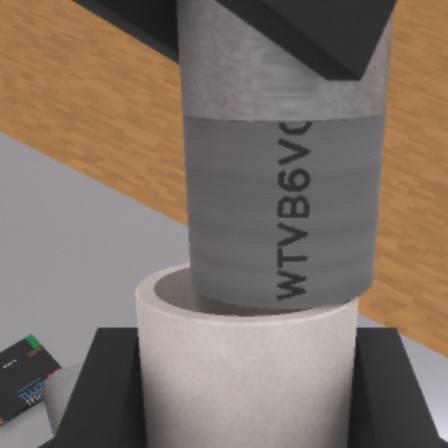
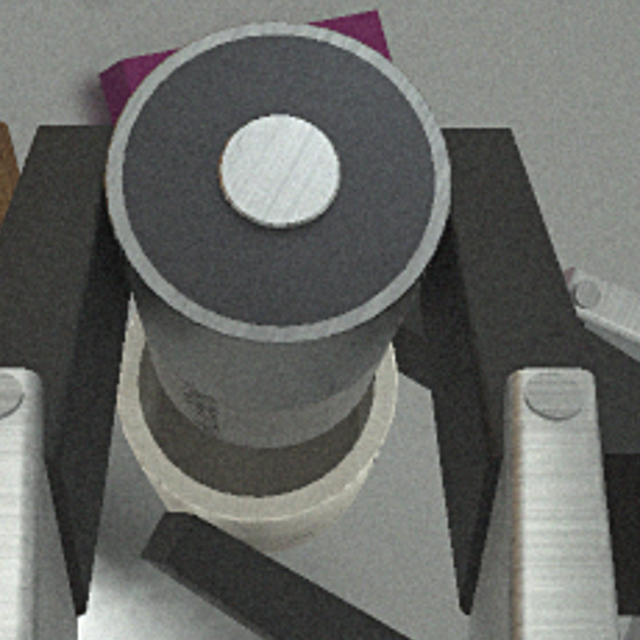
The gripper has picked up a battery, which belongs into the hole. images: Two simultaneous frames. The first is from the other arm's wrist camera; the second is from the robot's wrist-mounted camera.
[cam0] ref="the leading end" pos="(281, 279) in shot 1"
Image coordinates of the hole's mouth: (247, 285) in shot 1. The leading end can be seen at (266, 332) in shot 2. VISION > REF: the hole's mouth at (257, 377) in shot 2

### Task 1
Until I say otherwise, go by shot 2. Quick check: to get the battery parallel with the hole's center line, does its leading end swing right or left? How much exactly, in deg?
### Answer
1° right
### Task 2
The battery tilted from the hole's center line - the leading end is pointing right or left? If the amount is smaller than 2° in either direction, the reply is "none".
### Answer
none
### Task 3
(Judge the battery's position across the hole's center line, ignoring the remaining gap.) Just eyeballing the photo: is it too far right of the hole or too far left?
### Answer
It's too far right.
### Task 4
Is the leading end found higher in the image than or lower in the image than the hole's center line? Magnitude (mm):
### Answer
6.4 mm higher
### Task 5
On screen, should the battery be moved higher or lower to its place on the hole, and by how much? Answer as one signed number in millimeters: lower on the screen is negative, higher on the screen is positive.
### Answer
-6.4 mm
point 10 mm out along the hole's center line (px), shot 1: (247, 229)
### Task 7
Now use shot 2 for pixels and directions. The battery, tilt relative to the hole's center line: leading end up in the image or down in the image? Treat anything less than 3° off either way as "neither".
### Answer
neither
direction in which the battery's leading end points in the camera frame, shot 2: [-0.05, 0.33, 0.94]
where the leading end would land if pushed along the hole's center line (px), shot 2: (266, 333)
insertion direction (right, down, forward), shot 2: [-0.03, 0.35, 0.93]
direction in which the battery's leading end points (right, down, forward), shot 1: [0.01, 0.89, 0.46]
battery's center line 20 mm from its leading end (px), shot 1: (282, 165)
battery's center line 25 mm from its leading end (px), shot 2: (270, 282)
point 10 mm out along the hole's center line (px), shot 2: (256, 359)
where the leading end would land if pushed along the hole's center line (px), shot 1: (281, 282)
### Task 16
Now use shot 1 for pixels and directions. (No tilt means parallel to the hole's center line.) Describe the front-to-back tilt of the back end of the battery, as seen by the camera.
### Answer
Leaning toward the camera
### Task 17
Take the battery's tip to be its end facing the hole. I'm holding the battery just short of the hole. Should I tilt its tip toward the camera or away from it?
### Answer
Toward the camera.
